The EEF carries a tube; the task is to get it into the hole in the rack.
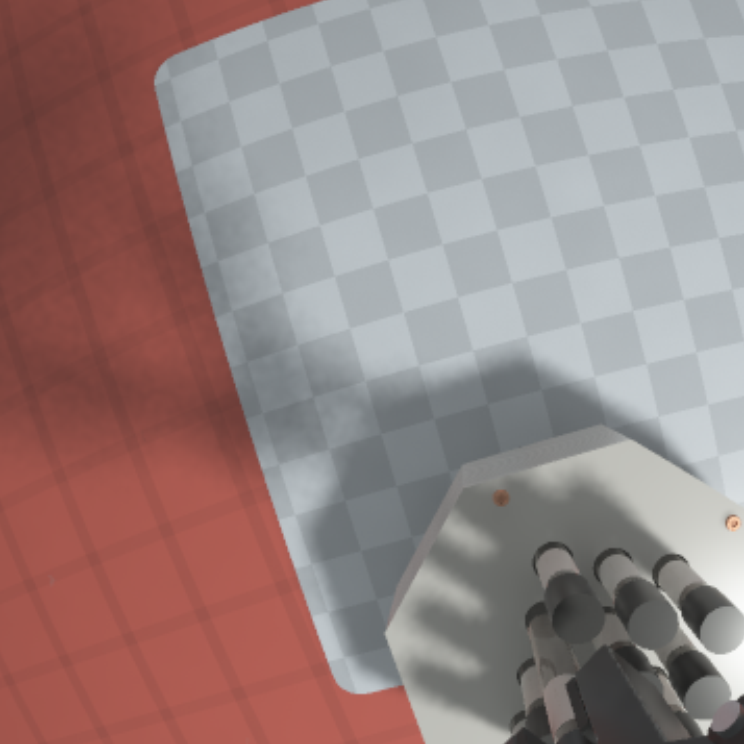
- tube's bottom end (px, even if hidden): (545, 629)
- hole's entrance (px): (545, 620)
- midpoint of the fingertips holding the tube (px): (571, 726)
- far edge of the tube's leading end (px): (550, 643)
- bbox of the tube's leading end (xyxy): [529, 613, 561, 644]
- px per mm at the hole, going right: 3.7
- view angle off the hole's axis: 22°
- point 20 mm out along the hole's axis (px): (554, 648)
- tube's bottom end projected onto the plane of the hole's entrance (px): (542, 618)
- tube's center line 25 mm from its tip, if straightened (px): (558, 668)
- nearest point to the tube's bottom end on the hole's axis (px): (548, 631)
